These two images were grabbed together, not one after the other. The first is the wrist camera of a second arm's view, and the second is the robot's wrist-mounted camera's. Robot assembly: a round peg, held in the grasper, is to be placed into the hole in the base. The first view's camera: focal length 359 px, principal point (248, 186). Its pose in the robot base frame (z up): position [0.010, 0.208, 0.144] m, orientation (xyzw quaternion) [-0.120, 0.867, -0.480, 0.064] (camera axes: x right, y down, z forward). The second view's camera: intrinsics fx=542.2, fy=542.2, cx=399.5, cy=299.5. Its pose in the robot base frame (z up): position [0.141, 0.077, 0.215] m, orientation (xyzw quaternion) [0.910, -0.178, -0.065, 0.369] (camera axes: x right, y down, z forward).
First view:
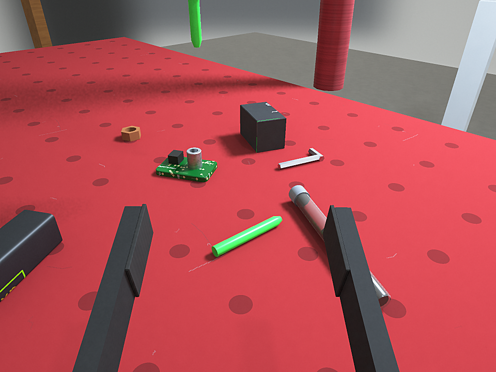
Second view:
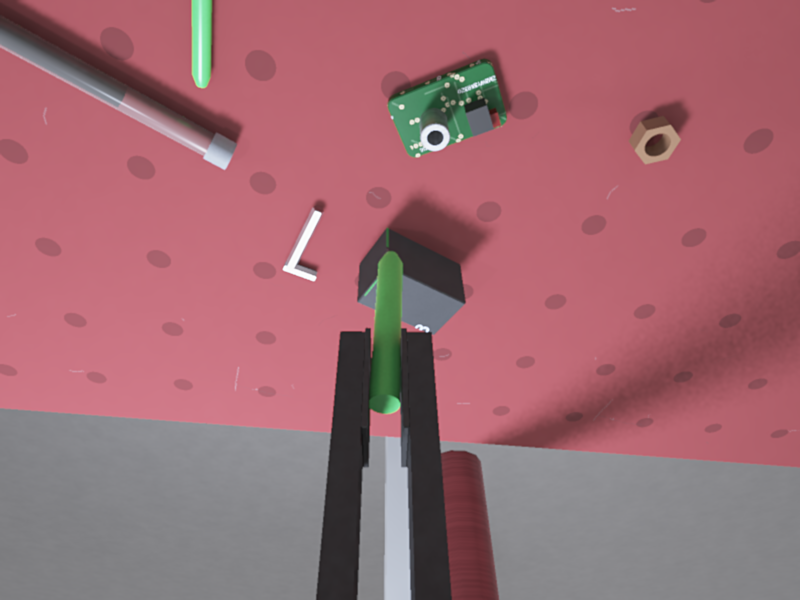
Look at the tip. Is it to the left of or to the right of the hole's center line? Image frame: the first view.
right
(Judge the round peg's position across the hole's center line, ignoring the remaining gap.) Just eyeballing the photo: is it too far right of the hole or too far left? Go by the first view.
It's too far right.
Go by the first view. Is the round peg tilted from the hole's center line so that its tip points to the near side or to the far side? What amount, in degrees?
far side, 3°
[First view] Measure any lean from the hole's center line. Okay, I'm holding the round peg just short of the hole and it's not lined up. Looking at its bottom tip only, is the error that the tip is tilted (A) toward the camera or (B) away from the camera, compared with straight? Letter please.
B
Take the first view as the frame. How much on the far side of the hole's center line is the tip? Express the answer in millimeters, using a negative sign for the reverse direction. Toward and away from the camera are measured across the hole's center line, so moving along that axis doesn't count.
-16.7
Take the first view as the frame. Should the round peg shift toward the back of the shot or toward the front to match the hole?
Toward the back
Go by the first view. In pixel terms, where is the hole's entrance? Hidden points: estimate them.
(193, 150)
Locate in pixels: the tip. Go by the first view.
(197, 46)
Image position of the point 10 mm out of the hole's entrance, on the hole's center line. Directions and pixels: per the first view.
(192, 138)
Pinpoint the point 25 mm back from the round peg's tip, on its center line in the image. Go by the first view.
(193, 2)
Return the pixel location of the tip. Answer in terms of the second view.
(391, 256)
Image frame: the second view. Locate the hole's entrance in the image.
(435, 138)
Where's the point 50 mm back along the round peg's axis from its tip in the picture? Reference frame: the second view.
(384, 402)
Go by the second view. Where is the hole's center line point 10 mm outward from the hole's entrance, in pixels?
(436, 150)
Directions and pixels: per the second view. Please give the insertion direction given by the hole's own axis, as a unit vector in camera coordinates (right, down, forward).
[-0.01, -0.70, 0.72]
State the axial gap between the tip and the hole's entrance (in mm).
80.0 mm
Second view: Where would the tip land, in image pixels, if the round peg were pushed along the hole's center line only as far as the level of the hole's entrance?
(390, 123)
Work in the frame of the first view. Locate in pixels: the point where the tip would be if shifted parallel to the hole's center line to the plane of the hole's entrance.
(204, 159)
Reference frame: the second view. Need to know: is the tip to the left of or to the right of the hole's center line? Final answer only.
left
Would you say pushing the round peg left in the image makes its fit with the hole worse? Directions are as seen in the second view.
Yes
